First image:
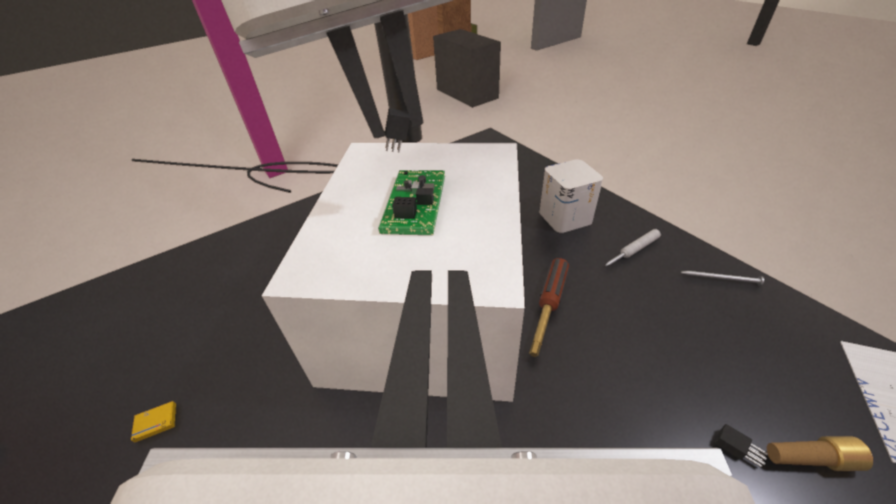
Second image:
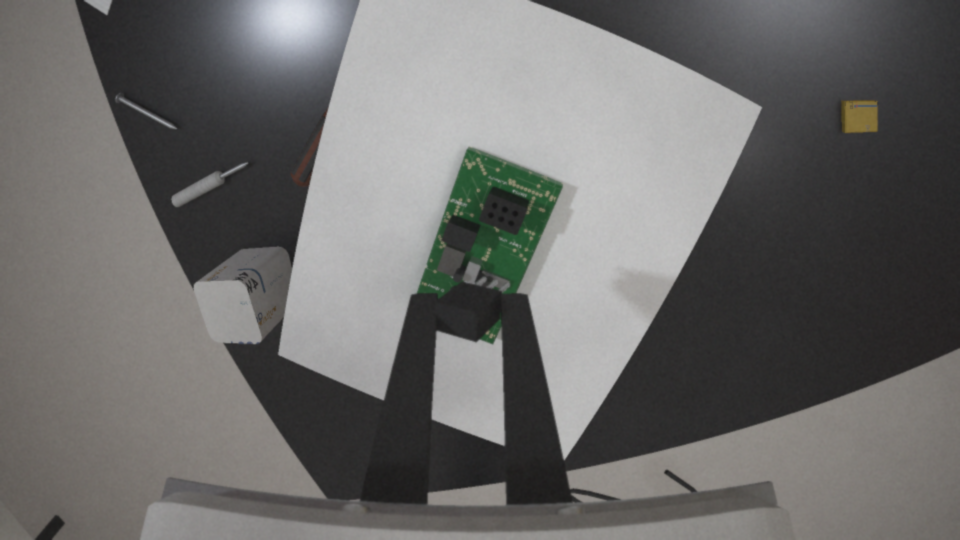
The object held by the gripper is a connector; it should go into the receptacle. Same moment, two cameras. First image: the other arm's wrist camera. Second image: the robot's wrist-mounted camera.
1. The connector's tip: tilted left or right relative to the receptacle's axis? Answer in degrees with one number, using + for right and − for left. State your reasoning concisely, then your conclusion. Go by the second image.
Tip at [495, 287]
20 mm back along its center line: [461, 317]
If it were straight, that would be at [485, 323]
The difference has a component of 25.3 px left
At about 4.13 px/mm, that's 25.3 / 4.13 = 6.1 mm
Its tail end leans asin(6.1 / 20) = 18° that way, so its tip points right
=> 18

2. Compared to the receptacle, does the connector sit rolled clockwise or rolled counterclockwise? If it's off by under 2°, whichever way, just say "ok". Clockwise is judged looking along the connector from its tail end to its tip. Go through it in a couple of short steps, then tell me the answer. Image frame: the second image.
Across its tip, its midline runs from [482, 284] to [508, 290]
Matched to the receptacle, that would run from [483, 280] to [507, 294]
So it's rolled about 18° counterclockwise
=> counterclockwise

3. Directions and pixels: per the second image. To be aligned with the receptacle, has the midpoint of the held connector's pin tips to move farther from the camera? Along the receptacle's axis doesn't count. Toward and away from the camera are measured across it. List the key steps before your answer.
The second image: tip at [495, 287], receptacle at [503, 214]
The first image: tip at [392, 150], receptacle at [403, 201]
Let g be the gap along the axis, d the offset away from the second image's camera, and s the offset to the right in the second image
s ≈ 4.1 mm
In the second image it looks 19.5 mm out along the axis: 0.32 g + 0.95 d - 0.04 s = 19.5
In the first image it looks 30.6 mm out along the axis: 0.82 g + 0.56 d + 0.11 s = 30.6
Solving: g = 29.4 mm, d = 10.8 mm
=> no

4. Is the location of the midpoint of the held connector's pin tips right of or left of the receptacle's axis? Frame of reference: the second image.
right
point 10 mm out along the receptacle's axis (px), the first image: [401, 187]
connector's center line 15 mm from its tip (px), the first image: [396, 126]
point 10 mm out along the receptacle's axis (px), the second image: [499, 224]
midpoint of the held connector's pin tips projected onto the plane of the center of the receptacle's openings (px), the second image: [506, 248]
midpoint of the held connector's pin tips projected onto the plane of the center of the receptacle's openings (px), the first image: [399, 191]

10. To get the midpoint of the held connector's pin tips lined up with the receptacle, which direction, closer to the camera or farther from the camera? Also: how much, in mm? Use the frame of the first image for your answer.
11.4 mm closer

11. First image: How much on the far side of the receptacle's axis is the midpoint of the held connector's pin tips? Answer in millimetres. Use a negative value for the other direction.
11.4
